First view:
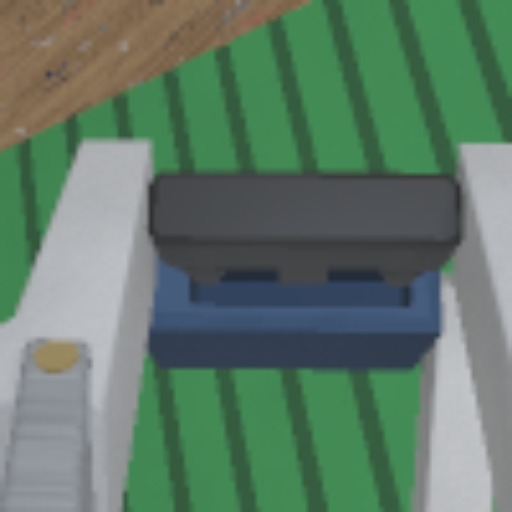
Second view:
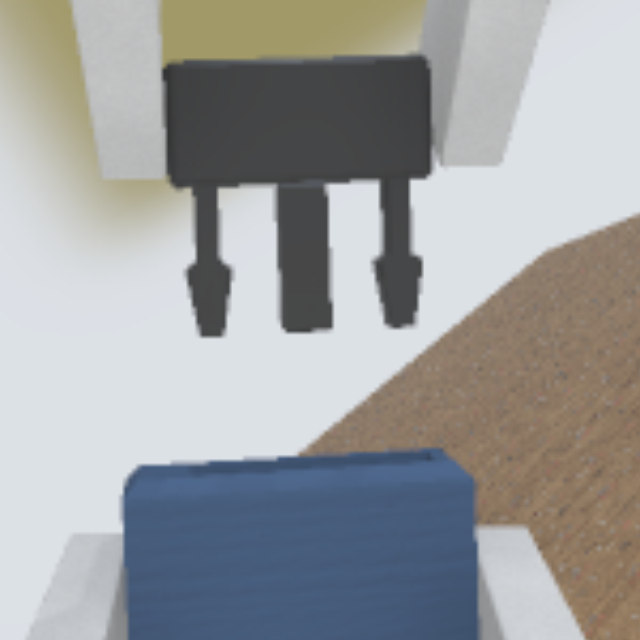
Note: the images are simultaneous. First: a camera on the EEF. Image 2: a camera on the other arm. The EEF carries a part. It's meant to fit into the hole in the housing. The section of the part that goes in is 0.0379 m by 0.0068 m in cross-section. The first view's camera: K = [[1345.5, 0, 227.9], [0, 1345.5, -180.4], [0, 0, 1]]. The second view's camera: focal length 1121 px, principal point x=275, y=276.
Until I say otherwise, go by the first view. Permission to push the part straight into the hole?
Yes. It's lined up and straight, so slide it straight in.
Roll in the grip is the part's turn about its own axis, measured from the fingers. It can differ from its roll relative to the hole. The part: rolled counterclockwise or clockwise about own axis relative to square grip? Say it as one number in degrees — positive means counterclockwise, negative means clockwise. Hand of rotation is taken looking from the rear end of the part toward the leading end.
0
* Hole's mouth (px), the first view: x=300, y=283
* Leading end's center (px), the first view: x=301, y=262
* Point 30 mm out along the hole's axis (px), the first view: x=302, y=253
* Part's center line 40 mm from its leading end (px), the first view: x=304, y=211
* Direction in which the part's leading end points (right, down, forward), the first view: [0.04, 0.46, 0.89]
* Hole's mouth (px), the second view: x=311, y=463
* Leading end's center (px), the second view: x=306, y=330
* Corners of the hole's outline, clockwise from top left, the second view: x=190, y=465, x=425, y=451, x=436, y=460, x=191, y=475
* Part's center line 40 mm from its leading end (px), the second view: x=296, y=78
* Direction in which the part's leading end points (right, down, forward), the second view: [0.04, 1.00, 0.04]
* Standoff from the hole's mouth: 21.4 mm
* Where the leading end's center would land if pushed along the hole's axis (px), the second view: x=311, y=463
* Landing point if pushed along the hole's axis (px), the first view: x=300, y=283
